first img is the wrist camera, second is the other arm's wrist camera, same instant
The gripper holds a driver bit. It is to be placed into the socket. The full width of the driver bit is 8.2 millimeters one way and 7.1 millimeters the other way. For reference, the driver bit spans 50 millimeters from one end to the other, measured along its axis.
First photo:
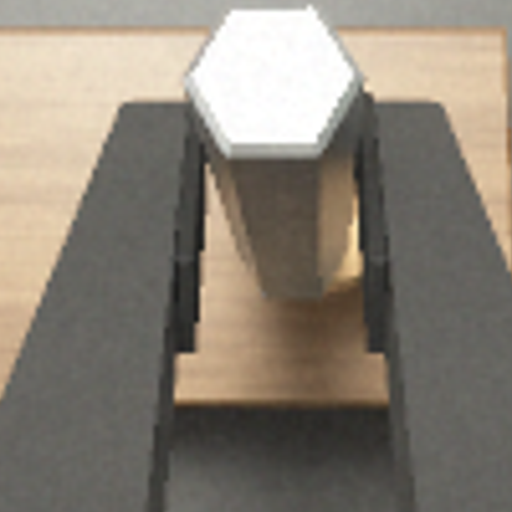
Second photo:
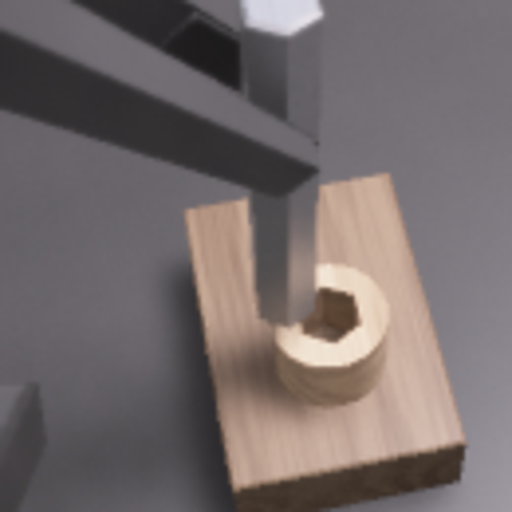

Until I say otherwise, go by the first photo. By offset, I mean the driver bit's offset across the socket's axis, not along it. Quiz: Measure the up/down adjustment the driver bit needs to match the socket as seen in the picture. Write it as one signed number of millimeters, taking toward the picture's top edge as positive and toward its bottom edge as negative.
+5.2 mm

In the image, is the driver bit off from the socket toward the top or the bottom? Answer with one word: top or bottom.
bottom

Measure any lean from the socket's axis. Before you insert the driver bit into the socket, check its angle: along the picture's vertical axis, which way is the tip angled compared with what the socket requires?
Down

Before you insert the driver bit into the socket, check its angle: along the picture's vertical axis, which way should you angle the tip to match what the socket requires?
Up

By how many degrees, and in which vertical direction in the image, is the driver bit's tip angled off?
3° down

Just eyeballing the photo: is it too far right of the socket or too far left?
It's too far left.

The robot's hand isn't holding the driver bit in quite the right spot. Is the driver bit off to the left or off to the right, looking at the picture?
It's off to the left.

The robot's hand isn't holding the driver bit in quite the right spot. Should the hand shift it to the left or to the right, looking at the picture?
It should shift it to the right.
